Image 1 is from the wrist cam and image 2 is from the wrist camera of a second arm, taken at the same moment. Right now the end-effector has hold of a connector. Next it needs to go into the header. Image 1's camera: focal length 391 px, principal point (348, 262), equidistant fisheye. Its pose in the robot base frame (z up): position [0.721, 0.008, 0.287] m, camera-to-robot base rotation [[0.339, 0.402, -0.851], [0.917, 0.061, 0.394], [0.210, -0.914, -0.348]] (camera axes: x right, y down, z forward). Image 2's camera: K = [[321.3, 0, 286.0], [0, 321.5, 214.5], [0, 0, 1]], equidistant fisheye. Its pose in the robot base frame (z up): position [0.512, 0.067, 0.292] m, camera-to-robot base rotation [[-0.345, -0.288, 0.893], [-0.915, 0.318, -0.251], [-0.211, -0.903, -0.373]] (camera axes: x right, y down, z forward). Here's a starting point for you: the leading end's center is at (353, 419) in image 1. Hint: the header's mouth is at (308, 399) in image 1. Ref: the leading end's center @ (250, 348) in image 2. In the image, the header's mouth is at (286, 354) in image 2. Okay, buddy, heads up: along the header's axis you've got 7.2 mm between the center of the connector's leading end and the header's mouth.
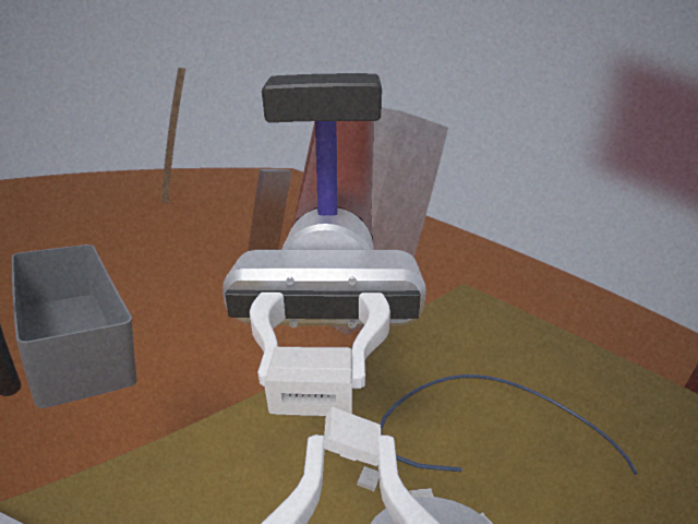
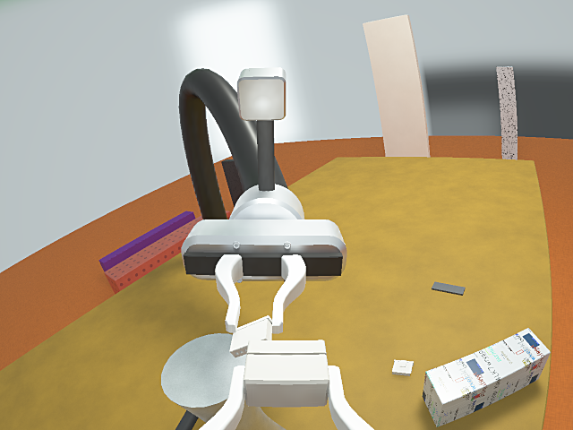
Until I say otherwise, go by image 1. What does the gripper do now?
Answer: Twist the connector 29 degrees counterclockwise, as seen from its rear end. Move the connector 17.5 mm left and 2.4 mm towards the camera. Then slide it straight in.
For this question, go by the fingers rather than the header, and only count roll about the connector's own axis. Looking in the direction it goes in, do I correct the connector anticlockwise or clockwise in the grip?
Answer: anticlockwise
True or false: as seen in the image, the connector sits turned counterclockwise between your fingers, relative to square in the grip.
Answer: False
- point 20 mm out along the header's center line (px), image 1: (303, 437)
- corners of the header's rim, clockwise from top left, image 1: (280, 393), (335, 394), (336, 405), (282, 403)
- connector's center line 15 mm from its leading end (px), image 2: (252, 328)
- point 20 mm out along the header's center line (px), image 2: (286, 326)
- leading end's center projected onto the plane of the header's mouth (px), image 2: (248, 359)
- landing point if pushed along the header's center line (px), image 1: (353, 406)
